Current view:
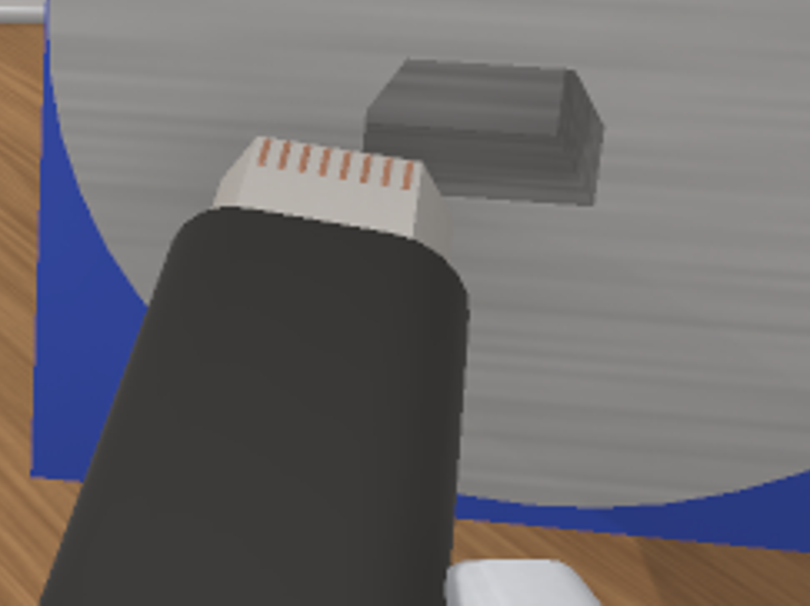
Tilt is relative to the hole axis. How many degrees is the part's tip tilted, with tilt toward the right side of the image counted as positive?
14°
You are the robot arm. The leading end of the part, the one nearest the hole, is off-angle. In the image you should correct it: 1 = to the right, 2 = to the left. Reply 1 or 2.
2
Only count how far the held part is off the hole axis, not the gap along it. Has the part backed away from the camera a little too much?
Yes
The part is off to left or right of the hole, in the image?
Left
